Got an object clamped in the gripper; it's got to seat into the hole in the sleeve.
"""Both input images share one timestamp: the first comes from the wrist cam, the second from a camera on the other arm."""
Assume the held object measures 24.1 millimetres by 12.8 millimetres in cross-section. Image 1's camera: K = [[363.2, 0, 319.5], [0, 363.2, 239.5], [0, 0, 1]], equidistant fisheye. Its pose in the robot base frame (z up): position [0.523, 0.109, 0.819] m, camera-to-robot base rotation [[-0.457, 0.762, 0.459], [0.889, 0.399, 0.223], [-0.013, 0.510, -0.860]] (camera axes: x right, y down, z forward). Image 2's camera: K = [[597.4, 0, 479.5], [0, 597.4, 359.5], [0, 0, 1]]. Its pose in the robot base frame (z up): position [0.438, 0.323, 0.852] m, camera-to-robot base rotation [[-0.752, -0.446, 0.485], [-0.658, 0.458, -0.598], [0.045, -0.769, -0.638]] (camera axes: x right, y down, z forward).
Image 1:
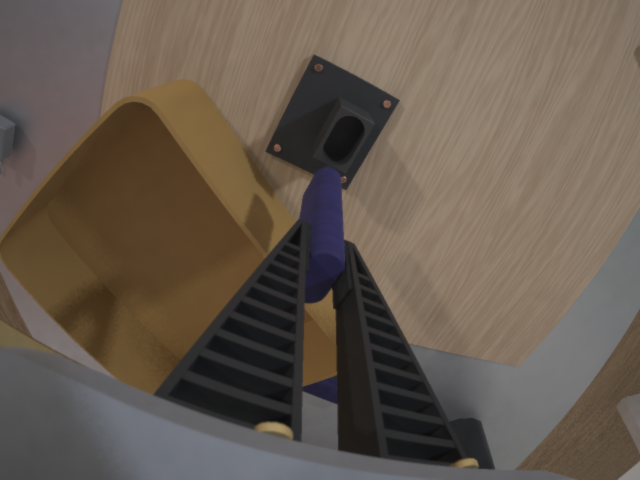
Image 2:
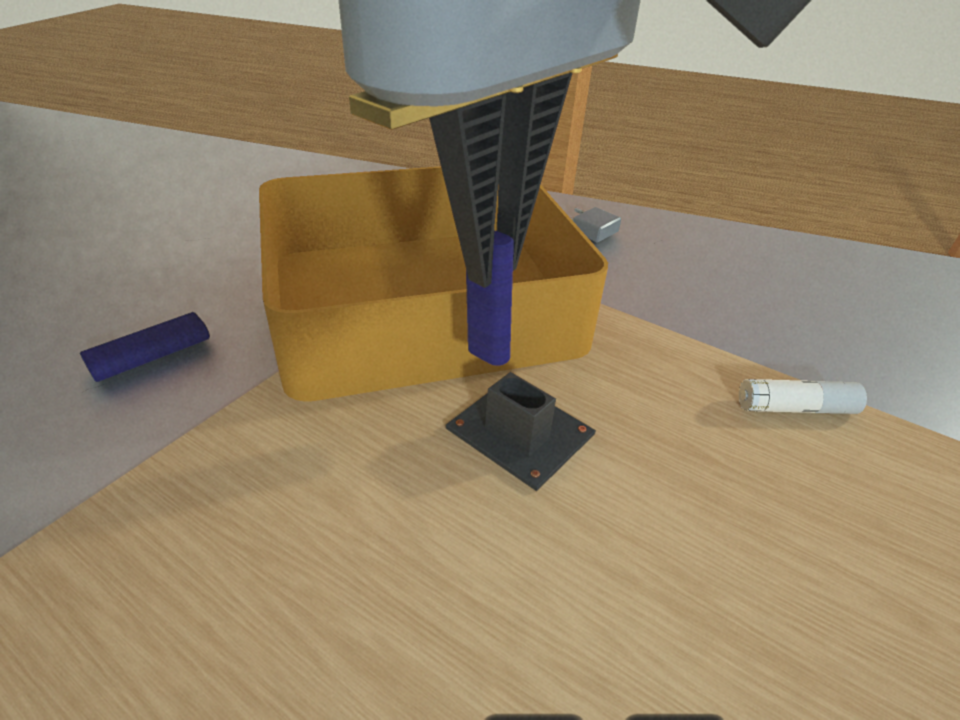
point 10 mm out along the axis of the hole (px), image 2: (523, 377)
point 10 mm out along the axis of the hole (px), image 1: (344, 146)
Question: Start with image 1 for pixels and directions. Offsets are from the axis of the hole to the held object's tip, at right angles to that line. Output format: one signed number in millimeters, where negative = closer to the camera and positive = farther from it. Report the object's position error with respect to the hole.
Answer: 19
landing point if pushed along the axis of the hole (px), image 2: (487, 372)
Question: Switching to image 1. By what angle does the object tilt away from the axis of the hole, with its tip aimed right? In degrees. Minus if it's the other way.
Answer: 1
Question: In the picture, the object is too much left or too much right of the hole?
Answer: Too much left
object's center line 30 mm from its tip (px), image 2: (488, 304)
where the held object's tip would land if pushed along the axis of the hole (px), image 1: (321, 179)
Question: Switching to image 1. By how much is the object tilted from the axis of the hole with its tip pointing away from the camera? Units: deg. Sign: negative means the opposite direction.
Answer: -3
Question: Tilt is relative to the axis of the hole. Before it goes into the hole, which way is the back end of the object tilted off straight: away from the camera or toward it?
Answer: The back end is tilted 3° away from the camera.
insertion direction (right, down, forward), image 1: [0.01, -0.51, 0.86]
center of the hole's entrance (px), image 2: (521, 392)
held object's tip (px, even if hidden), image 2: (488, 354)
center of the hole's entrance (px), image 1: (343, 140)
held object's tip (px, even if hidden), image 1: (321, 188)
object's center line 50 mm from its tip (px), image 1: (317, 251)
